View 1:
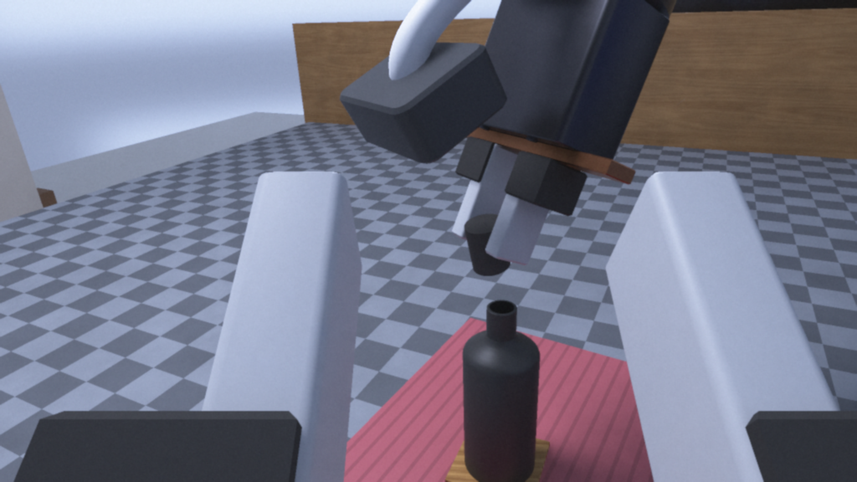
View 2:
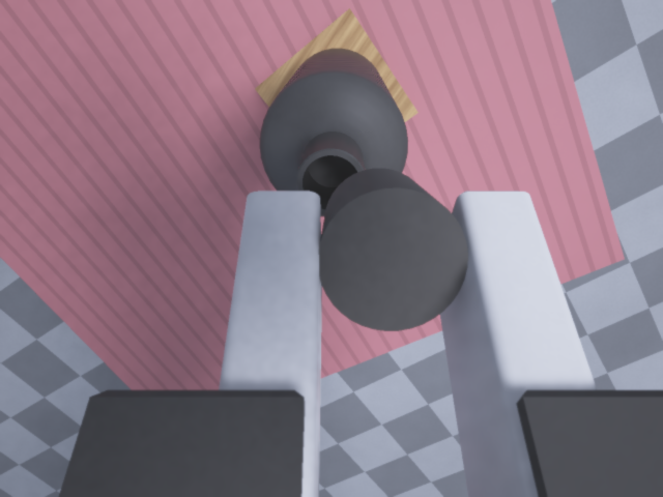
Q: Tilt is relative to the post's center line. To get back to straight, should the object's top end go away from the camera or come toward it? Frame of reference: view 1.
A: Away

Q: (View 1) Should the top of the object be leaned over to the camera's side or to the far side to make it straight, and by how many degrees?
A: To the far side, 7 degrees.

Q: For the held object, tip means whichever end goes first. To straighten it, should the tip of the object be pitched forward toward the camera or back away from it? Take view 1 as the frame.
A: The tip should be pitched forward toward the camera.

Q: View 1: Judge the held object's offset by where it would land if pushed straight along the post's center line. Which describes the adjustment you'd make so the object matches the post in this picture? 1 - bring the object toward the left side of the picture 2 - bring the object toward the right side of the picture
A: 2

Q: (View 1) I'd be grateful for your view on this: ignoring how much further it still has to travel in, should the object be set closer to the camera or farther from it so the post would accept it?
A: closer

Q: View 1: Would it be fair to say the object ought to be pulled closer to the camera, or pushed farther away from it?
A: pulled

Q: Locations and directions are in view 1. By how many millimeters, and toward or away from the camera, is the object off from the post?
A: 6.8 mm away from the camera.

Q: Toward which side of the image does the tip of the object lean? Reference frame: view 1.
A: Right

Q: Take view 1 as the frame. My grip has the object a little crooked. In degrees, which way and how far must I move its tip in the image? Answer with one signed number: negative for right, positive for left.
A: 10°

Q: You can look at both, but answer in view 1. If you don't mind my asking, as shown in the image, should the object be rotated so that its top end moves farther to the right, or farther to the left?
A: Its top end should move 10° farther to the right.
